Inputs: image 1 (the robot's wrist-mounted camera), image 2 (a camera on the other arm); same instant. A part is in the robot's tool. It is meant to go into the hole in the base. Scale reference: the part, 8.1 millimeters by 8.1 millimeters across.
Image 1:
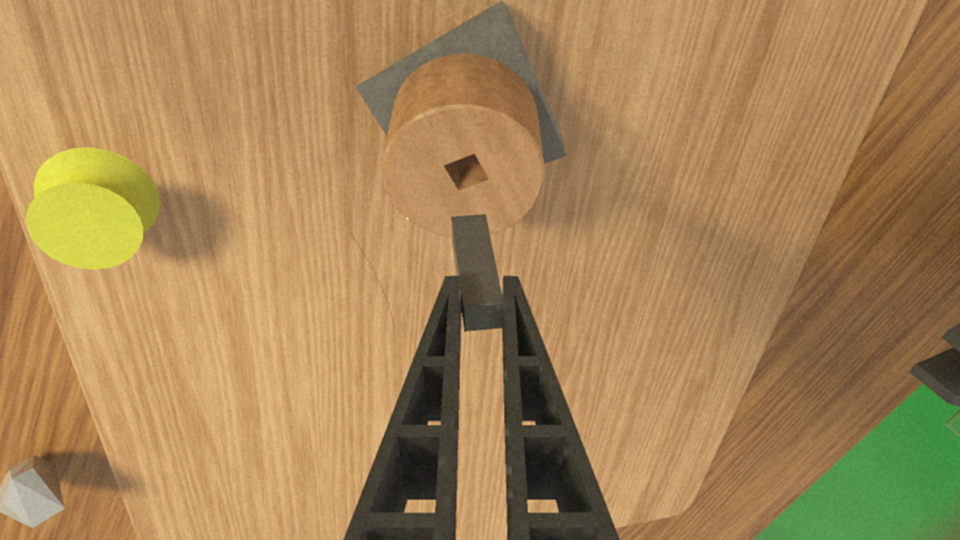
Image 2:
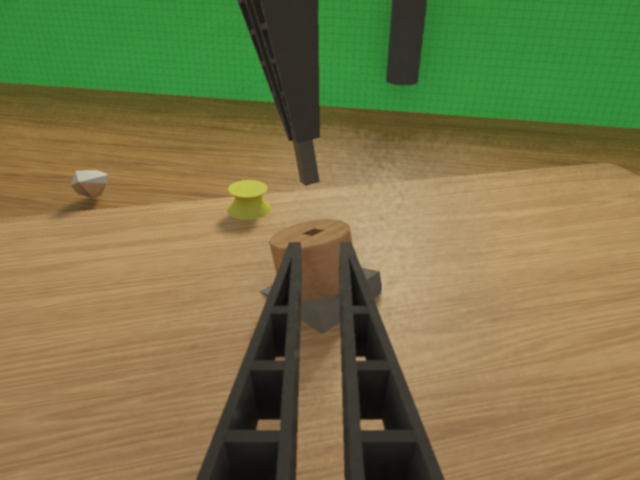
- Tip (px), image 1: (468, 228)
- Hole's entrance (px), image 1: (466, 172)
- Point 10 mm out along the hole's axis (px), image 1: (465, 195)
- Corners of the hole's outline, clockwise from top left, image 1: (443, 165), (474, 153), (488, 179), (458, 190)
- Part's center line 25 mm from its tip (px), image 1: (481, 306)
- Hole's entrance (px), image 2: (313, 232)
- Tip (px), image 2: (309, 182)
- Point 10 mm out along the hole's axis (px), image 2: (309, 214)
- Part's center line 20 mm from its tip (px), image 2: (303, 144)
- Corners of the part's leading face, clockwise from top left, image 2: (300, 182), (314, 178), (319, 182), (305, 186)
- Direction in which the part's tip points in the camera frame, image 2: [0.16, 0.88, 0.44]
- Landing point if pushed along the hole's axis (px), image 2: (319, 230)
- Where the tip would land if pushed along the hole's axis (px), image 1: (470, 162)
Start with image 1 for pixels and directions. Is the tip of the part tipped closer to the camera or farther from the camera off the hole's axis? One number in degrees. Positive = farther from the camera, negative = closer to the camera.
-1
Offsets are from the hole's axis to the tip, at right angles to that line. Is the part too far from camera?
No
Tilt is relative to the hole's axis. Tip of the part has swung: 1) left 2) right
1
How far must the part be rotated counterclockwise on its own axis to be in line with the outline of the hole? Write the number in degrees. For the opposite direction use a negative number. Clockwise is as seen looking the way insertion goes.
25
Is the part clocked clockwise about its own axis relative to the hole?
Yes
